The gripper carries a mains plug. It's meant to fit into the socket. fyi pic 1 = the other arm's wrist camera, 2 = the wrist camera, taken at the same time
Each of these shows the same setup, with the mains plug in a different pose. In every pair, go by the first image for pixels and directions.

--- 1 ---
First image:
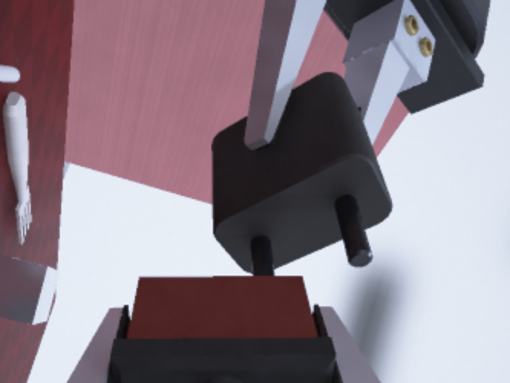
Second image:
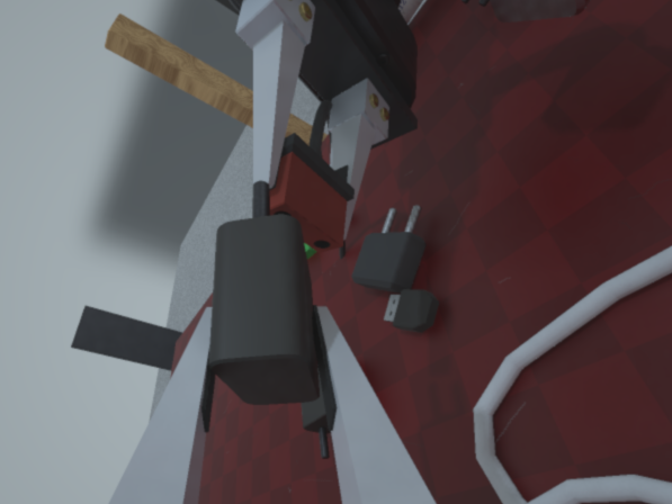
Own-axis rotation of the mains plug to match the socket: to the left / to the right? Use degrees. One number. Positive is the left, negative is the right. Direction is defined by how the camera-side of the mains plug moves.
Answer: -33

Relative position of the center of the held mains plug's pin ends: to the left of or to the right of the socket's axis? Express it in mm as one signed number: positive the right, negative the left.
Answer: 16.7

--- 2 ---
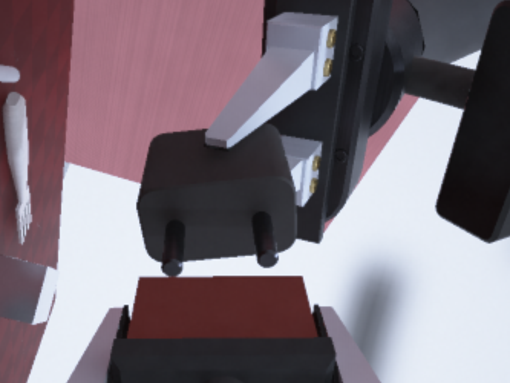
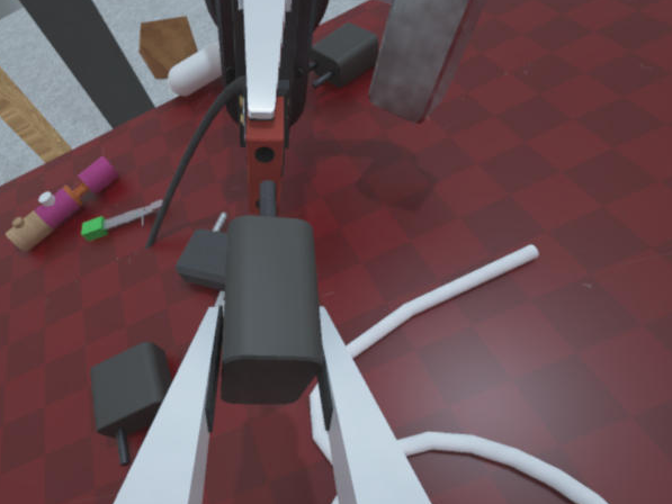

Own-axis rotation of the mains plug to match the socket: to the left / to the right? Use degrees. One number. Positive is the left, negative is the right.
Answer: -6

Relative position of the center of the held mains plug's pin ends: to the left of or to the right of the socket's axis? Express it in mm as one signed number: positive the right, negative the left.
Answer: 0.0
